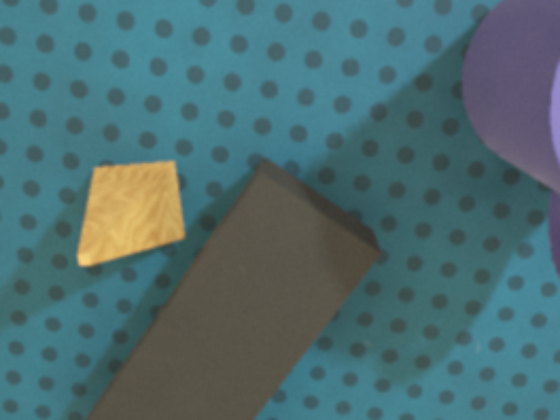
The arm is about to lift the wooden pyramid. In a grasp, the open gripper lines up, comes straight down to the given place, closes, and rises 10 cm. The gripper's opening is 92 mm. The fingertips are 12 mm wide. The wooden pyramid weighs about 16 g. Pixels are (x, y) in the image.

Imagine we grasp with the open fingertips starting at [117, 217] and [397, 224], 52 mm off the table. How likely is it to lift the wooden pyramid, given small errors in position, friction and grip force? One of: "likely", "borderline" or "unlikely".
unlikely
